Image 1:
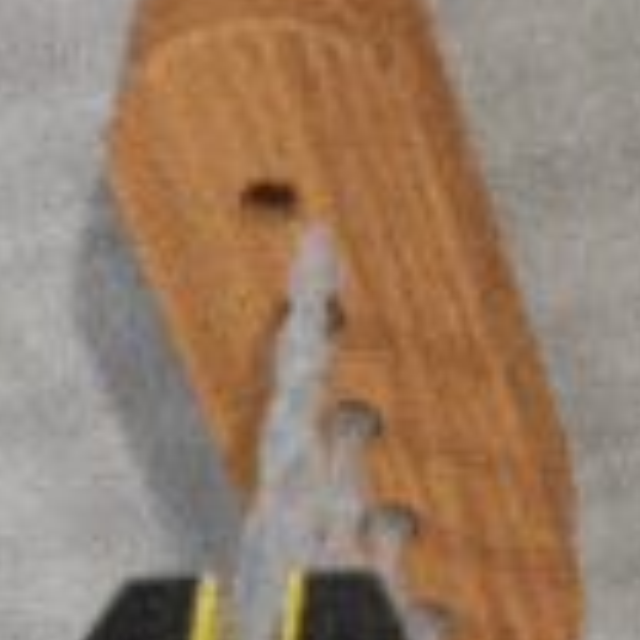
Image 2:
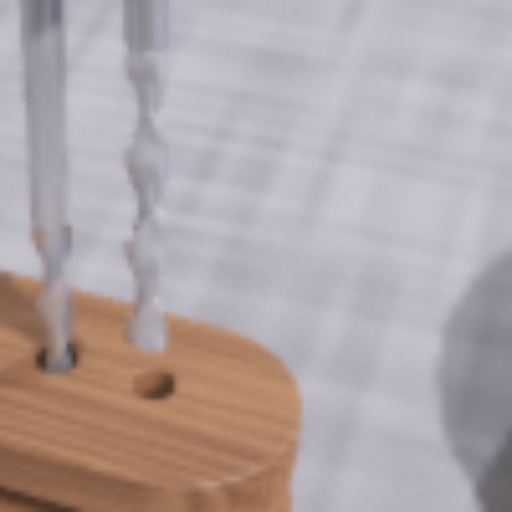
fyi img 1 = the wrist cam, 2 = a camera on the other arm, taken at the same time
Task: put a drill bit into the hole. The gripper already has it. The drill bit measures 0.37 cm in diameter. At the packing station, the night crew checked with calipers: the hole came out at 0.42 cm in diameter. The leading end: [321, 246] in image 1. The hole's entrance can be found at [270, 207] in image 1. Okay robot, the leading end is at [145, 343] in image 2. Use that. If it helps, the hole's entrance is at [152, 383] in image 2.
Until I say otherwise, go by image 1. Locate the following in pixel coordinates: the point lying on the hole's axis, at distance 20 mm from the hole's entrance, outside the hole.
[250, 362]
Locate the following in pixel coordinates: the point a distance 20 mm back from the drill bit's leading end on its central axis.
[293, 422]
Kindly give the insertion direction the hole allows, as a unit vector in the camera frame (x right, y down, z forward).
[-0.04, -0.50, 0.87]
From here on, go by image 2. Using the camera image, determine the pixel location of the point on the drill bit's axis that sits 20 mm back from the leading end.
[147, 153]
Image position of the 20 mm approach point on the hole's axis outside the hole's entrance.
[155, 215]
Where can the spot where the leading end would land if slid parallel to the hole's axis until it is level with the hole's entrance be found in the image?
[144, 417]
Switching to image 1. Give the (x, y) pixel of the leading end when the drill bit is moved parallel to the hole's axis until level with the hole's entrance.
[327, 180]
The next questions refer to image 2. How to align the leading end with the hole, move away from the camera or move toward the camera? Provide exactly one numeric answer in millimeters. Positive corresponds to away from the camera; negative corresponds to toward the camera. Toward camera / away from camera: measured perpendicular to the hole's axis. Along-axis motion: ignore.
4.6
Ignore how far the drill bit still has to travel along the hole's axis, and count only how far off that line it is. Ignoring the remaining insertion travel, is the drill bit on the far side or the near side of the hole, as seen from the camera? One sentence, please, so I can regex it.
It is on the near side.
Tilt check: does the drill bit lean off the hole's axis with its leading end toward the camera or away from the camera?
toward
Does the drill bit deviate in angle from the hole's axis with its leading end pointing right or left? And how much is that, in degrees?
0°
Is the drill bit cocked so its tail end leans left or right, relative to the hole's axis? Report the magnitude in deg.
0°
